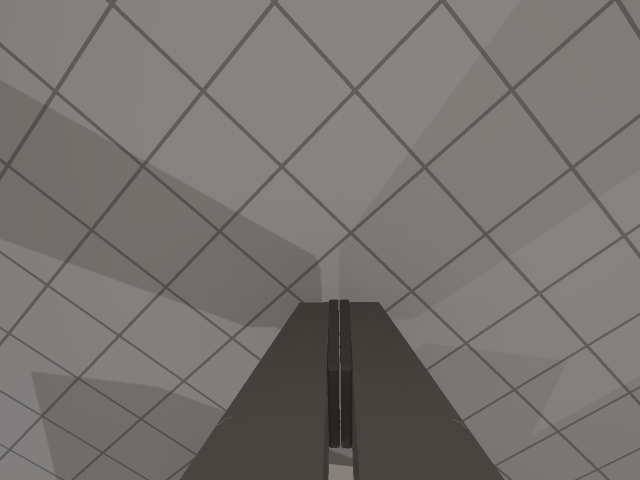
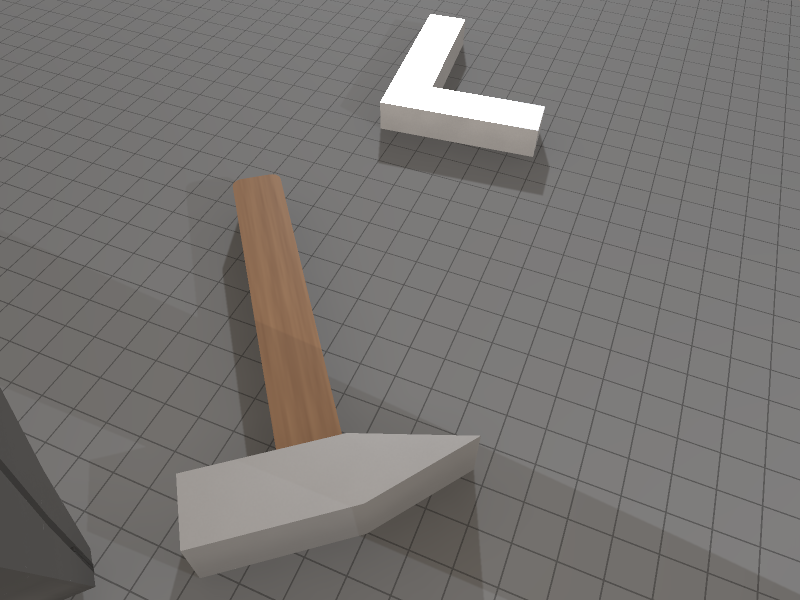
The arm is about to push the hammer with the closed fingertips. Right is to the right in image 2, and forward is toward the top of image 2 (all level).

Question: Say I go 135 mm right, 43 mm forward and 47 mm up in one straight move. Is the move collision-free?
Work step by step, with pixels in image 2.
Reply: Path of the gripper's tip: (70, 578) to (417, 421)
Height above the table: 6 mm to 52 mm
After 39 mm, a finger hits the hammer at (179, 542).
Answer: No
